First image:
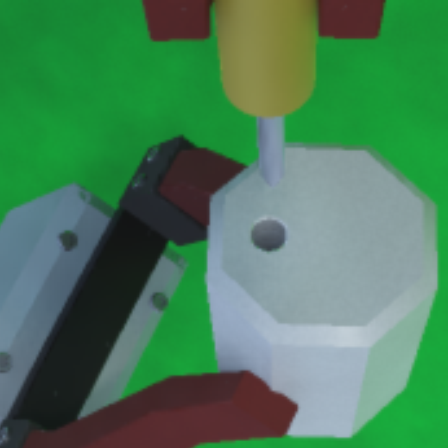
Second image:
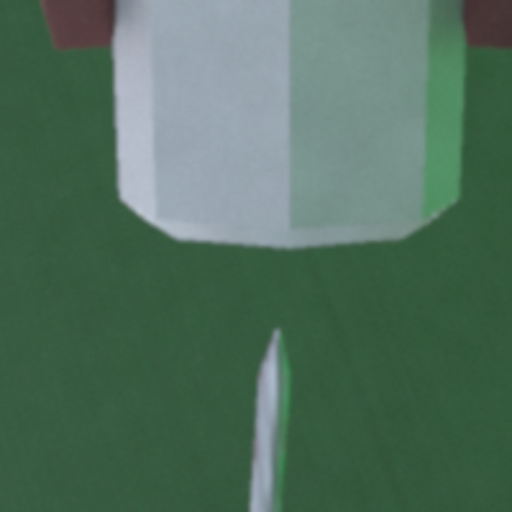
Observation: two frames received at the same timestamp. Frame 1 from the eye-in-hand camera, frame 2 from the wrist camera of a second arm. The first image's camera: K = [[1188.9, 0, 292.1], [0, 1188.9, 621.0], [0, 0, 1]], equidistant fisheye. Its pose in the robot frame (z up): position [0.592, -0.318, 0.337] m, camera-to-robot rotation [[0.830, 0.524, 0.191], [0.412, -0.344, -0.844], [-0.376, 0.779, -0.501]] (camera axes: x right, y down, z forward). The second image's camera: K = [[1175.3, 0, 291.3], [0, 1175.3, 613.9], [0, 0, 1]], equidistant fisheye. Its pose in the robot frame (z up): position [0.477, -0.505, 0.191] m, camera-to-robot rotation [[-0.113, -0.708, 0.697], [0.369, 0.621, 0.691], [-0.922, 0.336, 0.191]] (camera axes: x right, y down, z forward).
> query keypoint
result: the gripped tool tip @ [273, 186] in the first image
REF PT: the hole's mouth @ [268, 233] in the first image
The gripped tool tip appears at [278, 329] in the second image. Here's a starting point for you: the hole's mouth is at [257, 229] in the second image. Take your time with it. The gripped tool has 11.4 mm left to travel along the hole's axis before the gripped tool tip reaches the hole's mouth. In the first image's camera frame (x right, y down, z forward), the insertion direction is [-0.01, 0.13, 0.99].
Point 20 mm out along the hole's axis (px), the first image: [268, 170]
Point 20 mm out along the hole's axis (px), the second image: [259, 400]
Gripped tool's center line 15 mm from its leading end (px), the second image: [269, 452]
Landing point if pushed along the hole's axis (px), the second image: [277, 229]
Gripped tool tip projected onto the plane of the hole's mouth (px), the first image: [273, 221]
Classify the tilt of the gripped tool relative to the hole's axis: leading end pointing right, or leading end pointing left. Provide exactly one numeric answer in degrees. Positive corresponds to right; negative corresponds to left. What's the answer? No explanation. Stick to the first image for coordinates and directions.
0.9
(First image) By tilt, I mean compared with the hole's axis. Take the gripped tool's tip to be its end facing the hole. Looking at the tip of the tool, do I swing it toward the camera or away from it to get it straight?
Toward
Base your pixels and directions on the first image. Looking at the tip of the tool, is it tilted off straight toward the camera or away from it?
Away
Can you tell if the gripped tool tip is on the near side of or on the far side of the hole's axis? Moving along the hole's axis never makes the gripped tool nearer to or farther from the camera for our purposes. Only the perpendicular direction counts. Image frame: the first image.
Far side
